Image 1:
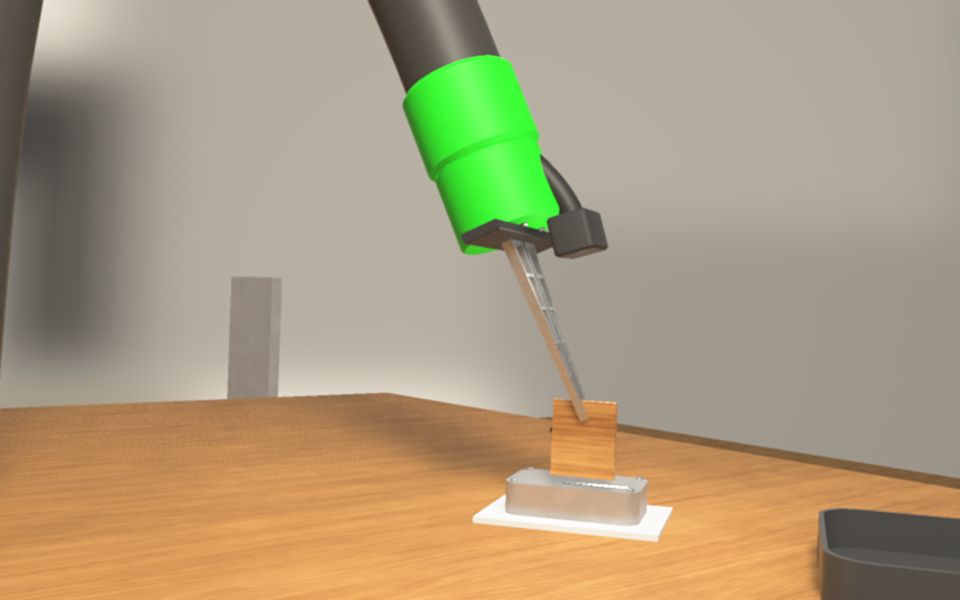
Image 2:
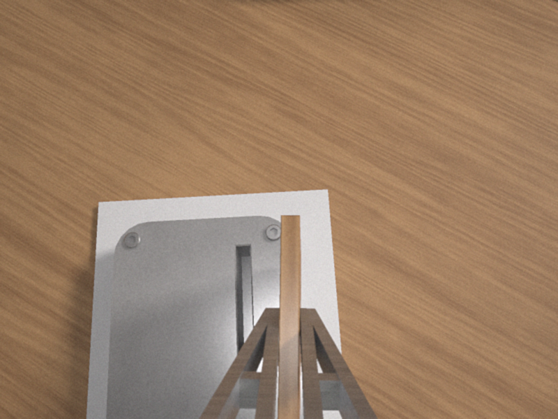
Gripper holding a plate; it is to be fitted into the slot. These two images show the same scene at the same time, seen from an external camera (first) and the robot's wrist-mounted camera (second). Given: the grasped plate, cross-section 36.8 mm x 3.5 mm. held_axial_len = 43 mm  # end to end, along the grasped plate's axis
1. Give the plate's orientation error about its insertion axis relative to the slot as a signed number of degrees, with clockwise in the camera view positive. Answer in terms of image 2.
4°

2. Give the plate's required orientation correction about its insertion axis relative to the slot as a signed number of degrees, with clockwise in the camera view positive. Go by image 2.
-4°
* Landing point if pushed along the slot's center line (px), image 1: (582, 488)
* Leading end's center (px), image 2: (294, 327)
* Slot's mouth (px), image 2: (244, 312)
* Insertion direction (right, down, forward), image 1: [-0.03, 1.00, 0.00]
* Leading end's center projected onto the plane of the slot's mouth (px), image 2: (294, 328)
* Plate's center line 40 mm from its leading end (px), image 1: (585, 406)

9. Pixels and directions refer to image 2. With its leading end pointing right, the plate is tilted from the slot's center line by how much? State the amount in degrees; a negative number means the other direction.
2

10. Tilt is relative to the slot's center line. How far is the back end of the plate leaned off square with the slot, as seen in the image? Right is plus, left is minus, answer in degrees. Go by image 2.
-2°

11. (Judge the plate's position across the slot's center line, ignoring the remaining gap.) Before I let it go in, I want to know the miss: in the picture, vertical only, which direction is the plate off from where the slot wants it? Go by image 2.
Down

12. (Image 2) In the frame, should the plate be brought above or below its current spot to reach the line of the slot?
Above
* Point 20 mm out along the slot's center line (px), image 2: (236, 307)
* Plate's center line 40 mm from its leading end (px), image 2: (289, 321)
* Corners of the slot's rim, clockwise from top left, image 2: (235, 246), (249, 245), (254, 385), (239, 386)
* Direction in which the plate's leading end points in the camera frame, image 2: [0.05, 0.27, 0.96]
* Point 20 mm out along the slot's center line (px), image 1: (595, 450)
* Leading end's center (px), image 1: (582, 477)

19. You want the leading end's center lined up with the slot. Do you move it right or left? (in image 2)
Left
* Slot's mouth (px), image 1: (594, 485)
